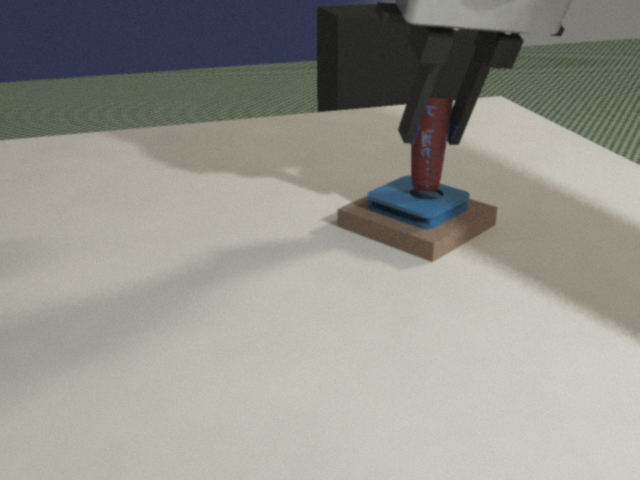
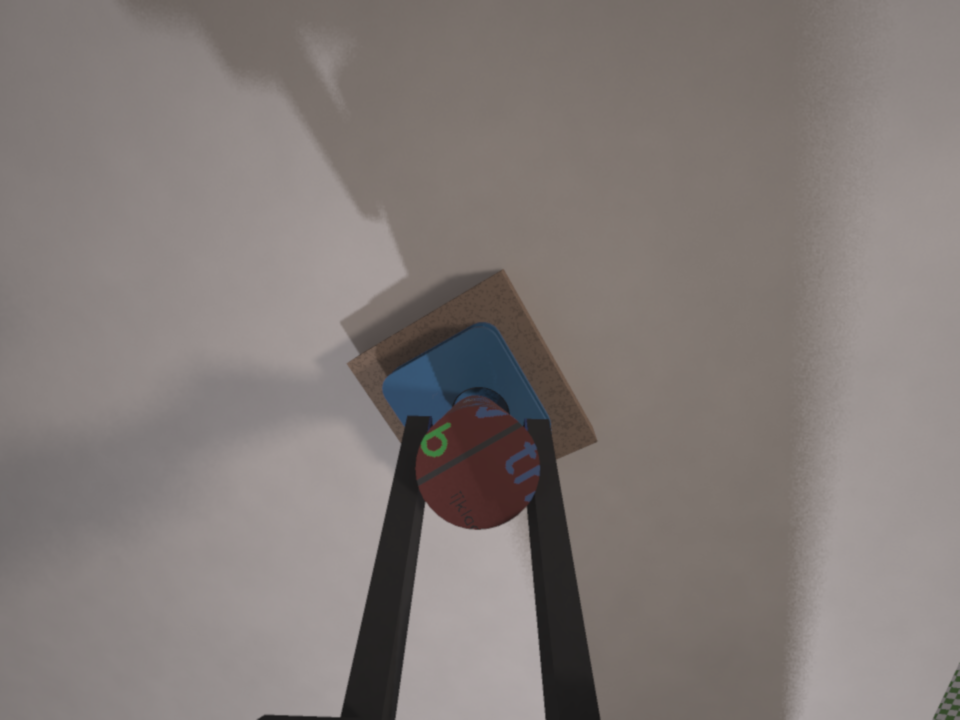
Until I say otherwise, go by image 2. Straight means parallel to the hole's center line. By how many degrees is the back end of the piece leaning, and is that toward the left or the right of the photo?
4°, toward the right.
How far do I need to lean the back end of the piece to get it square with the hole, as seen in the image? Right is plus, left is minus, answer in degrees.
-4°
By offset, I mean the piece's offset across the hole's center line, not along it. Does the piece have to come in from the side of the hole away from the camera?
Yes
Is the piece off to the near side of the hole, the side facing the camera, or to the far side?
far
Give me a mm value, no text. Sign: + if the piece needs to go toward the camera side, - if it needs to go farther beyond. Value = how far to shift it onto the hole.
1.2
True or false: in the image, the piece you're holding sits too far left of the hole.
True
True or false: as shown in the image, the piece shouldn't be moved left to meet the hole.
True
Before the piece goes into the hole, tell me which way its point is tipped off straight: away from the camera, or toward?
Away
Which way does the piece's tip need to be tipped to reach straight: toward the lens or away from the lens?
Toward the lens, by 17°.
